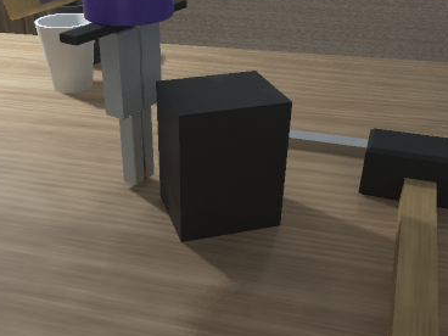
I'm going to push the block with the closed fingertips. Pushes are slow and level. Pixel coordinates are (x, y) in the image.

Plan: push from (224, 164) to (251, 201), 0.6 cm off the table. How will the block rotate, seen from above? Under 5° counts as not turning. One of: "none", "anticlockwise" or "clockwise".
clockwise
